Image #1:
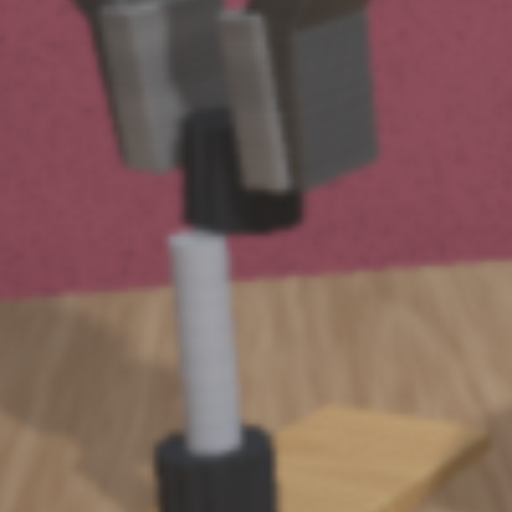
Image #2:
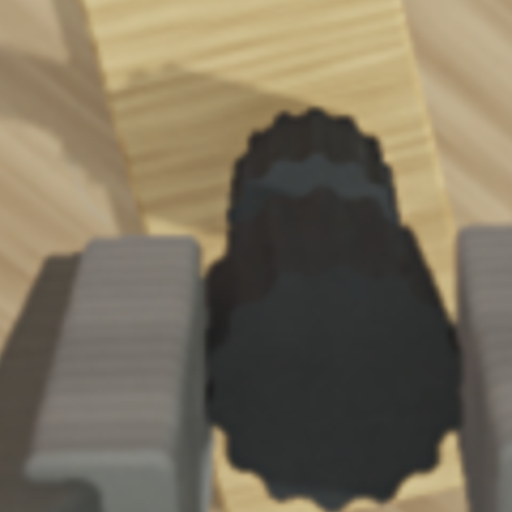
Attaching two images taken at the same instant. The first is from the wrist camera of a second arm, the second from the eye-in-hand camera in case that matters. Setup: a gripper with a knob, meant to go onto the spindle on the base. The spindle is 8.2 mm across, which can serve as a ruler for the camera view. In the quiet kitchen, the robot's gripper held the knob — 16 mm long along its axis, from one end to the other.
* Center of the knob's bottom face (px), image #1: [243, 220]
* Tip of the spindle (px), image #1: [197, 237]
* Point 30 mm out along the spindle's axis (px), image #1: [180, 34]
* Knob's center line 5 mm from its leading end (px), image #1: [243, 187]
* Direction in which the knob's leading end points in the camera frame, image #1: [-0.01, 0.98, 0.21]
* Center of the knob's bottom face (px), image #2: [318, 297]
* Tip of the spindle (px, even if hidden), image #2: [316, 394]
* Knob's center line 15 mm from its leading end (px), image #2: [336, 385]
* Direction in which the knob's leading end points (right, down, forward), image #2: [-0.04, -0.18, 0.98]
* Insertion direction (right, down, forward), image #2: [0.03, -0.21, 0.98]
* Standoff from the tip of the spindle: 0.8 mm
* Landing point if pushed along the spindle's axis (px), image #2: [318, 292]
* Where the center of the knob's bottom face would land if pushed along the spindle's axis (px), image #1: [244, 225]
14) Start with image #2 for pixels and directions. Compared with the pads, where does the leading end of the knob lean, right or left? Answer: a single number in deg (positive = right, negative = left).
-4
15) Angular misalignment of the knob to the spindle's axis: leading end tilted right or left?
Left
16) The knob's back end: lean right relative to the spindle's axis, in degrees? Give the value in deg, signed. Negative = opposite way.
4
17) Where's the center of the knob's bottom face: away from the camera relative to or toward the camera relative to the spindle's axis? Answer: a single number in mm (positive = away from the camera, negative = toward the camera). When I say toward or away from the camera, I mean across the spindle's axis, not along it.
-8.9
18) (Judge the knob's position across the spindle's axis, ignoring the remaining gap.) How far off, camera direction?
8.9 mm too close to the camera.
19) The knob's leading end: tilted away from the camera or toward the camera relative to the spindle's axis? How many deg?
Away, 1°
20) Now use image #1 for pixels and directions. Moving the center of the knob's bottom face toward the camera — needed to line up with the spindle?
Yes
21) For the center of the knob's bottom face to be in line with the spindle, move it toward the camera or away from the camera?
Toward
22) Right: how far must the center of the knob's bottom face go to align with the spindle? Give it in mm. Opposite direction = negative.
-7.1
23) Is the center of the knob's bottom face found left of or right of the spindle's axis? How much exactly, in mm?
Right, 7.1 mm
